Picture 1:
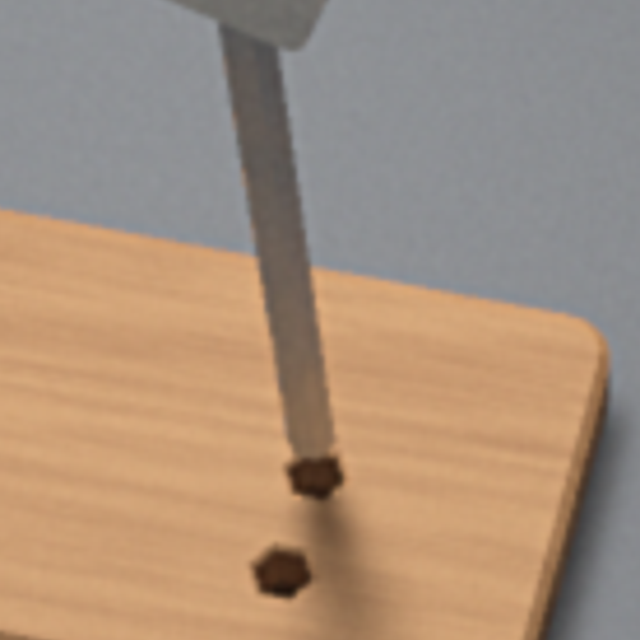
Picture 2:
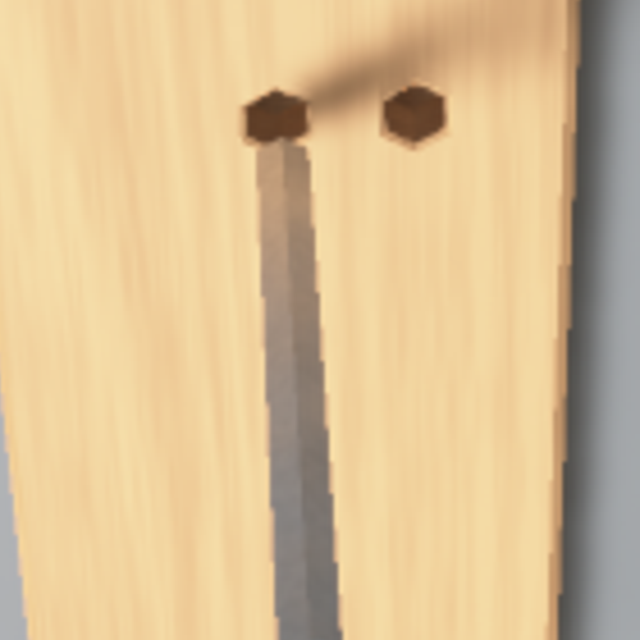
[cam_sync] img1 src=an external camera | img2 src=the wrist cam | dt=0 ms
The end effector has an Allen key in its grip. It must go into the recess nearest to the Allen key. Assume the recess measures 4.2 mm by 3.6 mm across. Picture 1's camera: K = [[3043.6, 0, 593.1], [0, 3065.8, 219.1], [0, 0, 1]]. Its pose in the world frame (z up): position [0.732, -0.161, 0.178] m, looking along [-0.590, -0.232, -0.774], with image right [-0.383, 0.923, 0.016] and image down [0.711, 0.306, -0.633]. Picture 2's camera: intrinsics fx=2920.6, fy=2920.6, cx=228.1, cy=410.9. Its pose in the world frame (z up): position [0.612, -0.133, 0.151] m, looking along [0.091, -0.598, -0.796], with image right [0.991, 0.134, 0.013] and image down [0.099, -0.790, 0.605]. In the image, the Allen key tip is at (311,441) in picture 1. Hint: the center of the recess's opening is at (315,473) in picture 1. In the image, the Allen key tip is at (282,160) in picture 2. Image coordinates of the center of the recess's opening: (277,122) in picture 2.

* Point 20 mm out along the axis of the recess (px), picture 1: (298,293)
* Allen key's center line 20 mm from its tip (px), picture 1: (282,253)
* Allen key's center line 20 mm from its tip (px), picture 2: (294,380)
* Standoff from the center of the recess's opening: 4 mm
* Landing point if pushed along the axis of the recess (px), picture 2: (280,122)
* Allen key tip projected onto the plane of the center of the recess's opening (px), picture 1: (314,476)

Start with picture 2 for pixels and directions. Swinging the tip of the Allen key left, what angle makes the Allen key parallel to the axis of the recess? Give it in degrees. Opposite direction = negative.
0

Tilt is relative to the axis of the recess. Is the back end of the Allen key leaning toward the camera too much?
No

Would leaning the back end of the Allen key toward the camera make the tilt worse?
No
